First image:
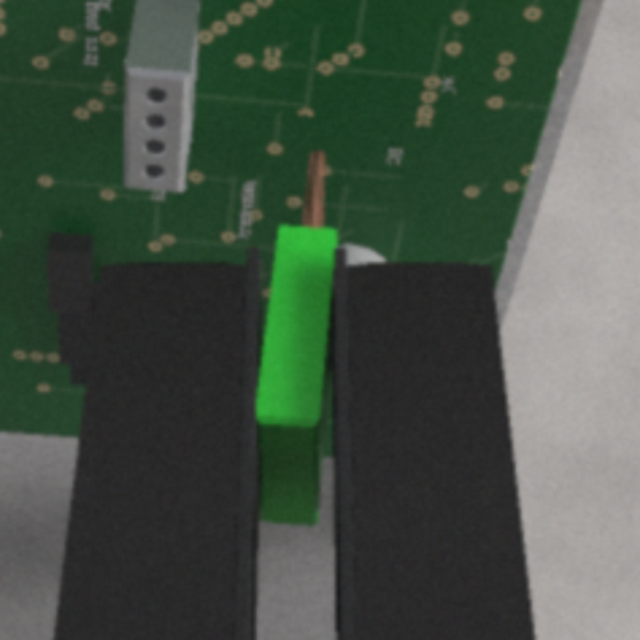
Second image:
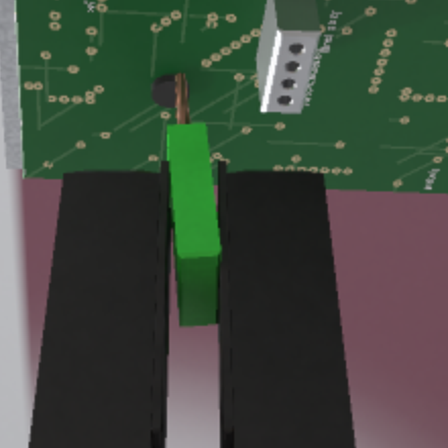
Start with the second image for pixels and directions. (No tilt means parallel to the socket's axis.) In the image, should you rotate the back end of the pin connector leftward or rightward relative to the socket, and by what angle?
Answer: Leftward, 3°

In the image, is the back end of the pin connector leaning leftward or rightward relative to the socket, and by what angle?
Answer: Rightward, 3°

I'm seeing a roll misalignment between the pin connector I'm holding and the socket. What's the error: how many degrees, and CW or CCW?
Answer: 5° CCW

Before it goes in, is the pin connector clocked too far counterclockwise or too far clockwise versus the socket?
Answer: counterclockwise

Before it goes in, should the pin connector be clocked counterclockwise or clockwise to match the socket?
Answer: clockwise

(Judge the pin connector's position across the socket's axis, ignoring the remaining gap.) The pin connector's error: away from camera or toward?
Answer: Toward the camera.

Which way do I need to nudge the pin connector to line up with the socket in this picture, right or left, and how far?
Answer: Right, 11.4 mm

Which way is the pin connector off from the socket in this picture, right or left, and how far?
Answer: Left, 11.4 mm
